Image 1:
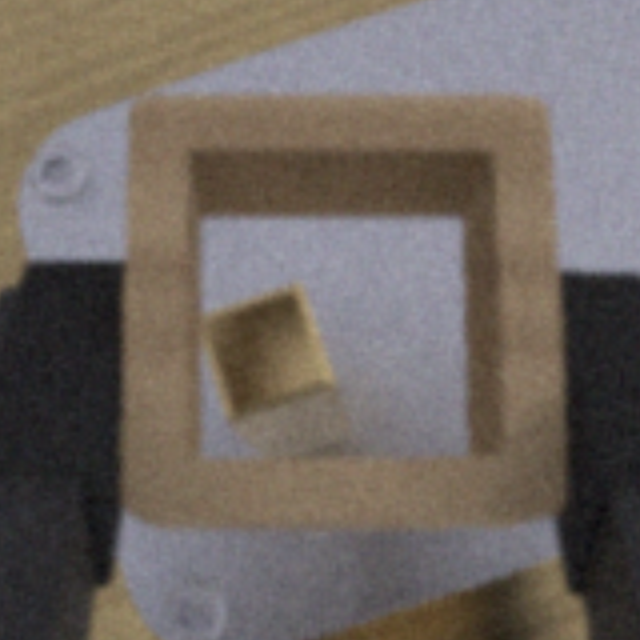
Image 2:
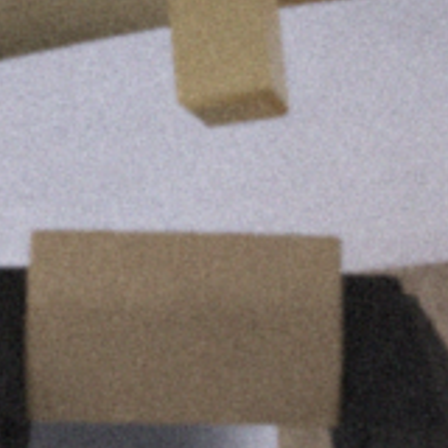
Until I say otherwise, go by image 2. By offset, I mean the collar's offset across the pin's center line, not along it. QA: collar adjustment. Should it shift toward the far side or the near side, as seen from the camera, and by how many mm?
Far side, 2 mm
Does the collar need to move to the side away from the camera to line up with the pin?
Yes
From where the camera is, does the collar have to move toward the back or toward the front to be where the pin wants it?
back
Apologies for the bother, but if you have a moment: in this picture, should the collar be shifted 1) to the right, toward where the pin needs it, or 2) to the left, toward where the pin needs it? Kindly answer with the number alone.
1
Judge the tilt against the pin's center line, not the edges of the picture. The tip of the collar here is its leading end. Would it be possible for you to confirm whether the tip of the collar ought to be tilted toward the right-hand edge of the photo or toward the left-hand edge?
It ought to be tilted toward the left-hand edge.
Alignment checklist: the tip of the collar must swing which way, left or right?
left
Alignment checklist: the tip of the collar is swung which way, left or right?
right
